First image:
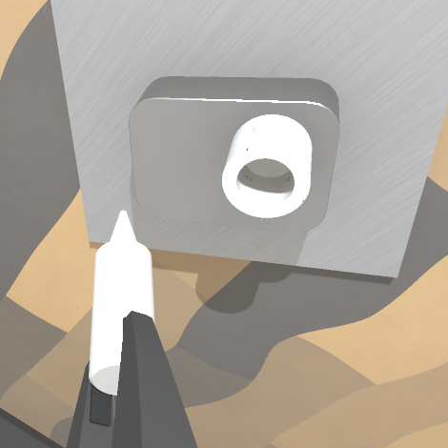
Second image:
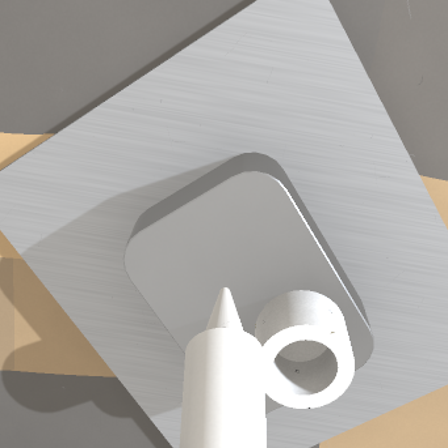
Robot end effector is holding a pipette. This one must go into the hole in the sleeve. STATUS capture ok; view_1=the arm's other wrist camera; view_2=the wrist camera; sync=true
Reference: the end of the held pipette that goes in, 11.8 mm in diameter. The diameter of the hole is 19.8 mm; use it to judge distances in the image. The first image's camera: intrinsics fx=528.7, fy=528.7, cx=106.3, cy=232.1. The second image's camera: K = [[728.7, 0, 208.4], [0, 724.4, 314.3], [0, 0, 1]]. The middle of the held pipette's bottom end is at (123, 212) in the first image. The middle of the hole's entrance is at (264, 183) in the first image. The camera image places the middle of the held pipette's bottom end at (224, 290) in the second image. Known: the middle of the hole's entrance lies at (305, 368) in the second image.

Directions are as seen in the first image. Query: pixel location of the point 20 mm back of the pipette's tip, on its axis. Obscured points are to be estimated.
(123, 255)
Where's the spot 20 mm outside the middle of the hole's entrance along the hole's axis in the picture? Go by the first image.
(259, 215)
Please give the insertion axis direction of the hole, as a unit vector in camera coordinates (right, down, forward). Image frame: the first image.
[0.31, -0.59, 0.74]
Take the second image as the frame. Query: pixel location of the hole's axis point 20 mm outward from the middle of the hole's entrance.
(310, 405)
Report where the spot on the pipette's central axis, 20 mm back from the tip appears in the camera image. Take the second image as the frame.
(224, 349)
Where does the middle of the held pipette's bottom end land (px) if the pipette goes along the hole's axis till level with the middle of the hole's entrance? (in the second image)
(227, 252)
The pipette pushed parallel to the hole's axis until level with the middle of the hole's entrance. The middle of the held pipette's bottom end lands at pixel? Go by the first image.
(142, 174)
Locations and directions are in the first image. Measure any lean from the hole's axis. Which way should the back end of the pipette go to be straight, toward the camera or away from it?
Toward the camera, by 3.9°.
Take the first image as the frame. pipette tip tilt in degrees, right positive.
-17.7
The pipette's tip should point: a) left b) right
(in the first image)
b
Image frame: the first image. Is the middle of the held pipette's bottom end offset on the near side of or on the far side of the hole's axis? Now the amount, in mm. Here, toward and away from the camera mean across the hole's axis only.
12.7 mm to the far side
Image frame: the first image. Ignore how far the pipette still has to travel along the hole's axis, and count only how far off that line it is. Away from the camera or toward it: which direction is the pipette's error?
Away from the camera.
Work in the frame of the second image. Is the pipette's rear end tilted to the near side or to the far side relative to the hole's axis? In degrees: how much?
18.1° to the far side
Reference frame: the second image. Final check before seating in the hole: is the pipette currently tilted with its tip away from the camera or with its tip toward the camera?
It is tilted with its tip 18.1° toward the camera.
